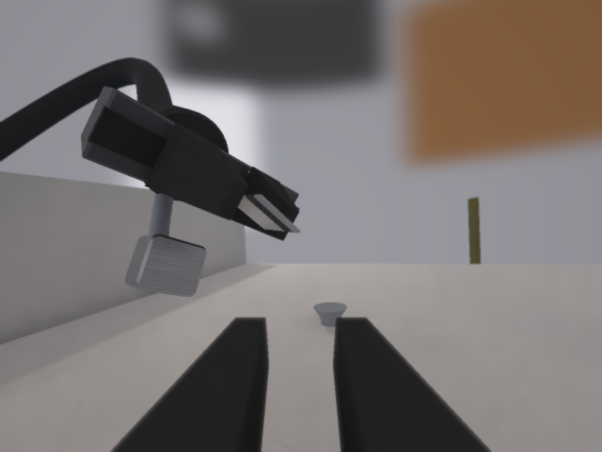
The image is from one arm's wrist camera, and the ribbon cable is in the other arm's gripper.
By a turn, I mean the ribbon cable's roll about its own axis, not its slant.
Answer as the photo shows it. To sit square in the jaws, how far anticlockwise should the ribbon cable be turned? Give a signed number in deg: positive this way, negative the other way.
15.5
